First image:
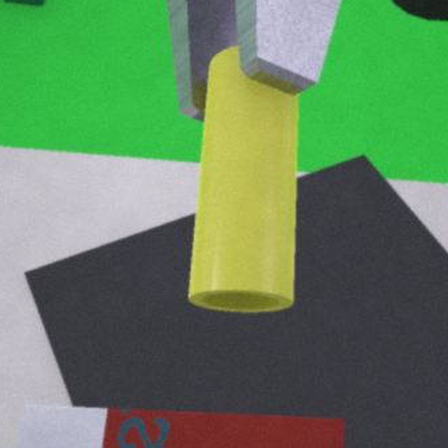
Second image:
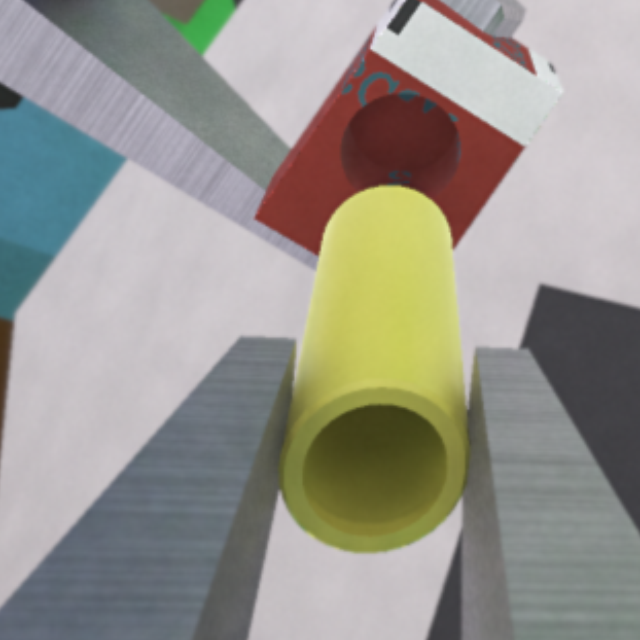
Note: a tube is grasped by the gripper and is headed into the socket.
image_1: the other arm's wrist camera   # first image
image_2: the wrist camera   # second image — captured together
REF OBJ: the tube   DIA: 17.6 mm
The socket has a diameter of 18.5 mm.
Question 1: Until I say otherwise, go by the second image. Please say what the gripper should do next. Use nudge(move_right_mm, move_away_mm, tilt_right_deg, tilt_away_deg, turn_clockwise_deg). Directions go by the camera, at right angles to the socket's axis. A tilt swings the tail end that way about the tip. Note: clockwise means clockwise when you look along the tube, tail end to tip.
nudge(0.3, -7.2, -2, 0, 0)
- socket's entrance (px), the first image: [191, 413]
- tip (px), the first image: [241, 301]
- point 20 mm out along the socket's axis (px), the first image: [203, 283]
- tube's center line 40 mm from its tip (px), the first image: [253, 95]
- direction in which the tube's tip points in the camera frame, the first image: [-0.02, 0.92, -0.40]
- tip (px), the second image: [387, 246]
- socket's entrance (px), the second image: [401, 151]
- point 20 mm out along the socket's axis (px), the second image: [394, 202]
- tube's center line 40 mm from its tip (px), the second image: [377, 429]
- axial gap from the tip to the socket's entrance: 18 mm
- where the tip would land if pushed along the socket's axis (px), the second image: [393, 195]
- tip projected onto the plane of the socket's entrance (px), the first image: [232, 416]

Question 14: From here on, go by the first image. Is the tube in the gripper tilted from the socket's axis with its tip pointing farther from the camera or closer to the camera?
closer

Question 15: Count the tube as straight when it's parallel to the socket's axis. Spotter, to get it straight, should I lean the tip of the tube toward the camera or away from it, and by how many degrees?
Away from the camera, 2°
